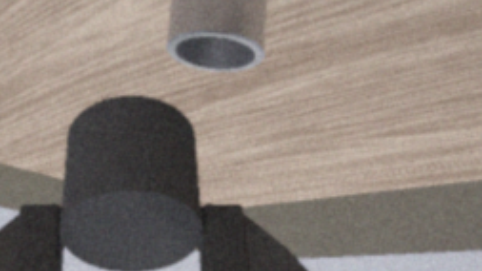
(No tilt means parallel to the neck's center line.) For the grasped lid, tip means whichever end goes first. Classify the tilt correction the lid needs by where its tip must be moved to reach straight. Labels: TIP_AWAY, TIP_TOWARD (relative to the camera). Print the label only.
TIP_TOWARD
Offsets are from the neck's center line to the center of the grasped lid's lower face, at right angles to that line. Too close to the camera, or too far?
Too far.
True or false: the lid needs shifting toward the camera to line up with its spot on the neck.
True
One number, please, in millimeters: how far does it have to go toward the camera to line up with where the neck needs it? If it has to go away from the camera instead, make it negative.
+10 mm
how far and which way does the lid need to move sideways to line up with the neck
11 mm right
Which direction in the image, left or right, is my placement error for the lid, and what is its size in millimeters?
Left, 11 mm
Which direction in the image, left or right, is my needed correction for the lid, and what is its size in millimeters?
Right, 11 mm
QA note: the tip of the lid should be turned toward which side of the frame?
Right
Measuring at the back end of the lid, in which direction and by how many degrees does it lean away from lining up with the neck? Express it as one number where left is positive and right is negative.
-6.3°
